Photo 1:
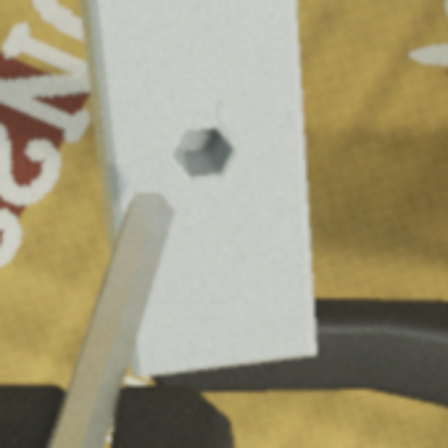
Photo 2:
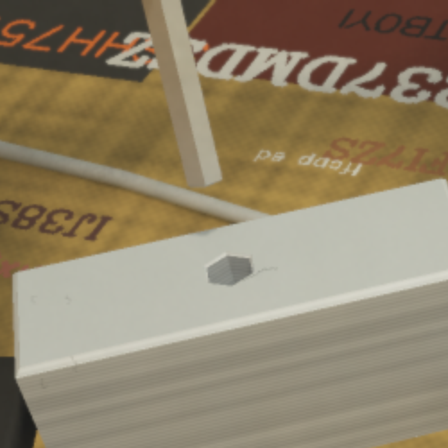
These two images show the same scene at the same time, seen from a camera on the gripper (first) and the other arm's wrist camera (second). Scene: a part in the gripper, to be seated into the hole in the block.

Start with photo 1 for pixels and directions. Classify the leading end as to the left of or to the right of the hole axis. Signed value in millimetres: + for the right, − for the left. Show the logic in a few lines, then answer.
Leading end at (150, 209), hole at (203, 154)
Gap along the axis ≈ 5.6 mm
Pushed straight in, it lands at (140, 163)
Its miss has a component of 62.7 px to the left
Scale that way ≈ 16.07 px/mm
Offset = 62.7 / 16.07 = 3.9 mm
=> -3.9

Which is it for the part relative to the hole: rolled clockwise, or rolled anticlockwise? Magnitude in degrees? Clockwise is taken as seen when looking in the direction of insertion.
1° anticlockwise

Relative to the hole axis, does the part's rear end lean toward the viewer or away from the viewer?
Toward

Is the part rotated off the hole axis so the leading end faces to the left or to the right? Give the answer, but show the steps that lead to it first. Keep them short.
Leading end at (150, 209)
20 mm back along its center line: (92, 396)
If it were straight, that would be at (192, 398)
The difference has a component of 97.0 px to the left
At about 18.59 px/mm, that's 97.0 / 18.59 = 5.2 mm
Its rear end leans asin(5.2 / 20) = 15° that way, so its leading end points to the right
=> Right

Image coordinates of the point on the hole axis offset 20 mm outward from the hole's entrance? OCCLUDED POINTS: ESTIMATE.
(249, 331)

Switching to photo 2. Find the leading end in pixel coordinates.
(205, 181)

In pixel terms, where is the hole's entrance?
(228, 268)

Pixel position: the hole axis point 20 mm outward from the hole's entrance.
(163, 42)

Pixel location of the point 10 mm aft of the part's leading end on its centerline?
(174, 52)

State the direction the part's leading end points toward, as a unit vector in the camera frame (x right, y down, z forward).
[0.12, 0.86, 0.50]

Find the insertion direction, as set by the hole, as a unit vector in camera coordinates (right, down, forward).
[0.08, 0.70, 0.71]

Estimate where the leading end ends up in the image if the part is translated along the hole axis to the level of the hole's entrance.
(221, 238)
